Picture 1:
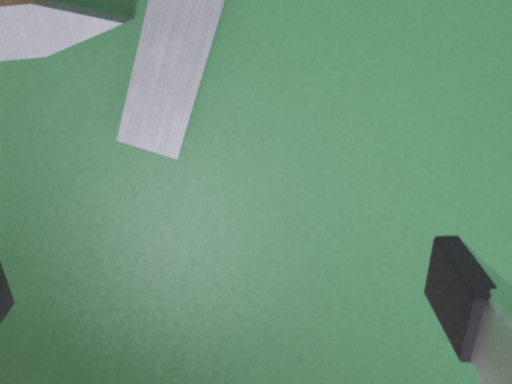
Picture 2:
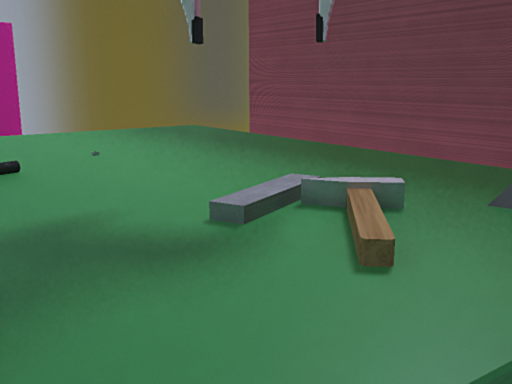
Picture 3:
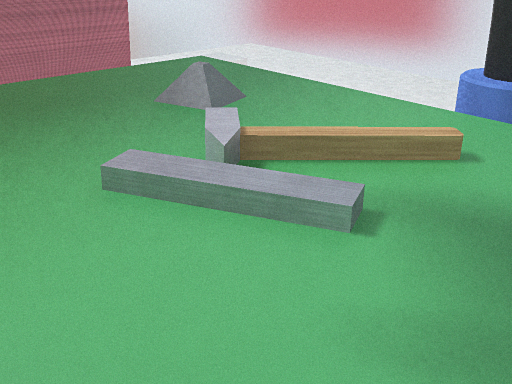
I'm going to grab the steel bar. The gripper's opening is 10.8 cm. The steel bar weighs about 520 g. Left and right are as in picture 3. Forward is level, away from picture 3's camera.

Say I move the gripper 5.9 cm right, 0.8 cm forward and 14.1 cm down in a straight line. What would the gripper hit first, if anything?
The hammer
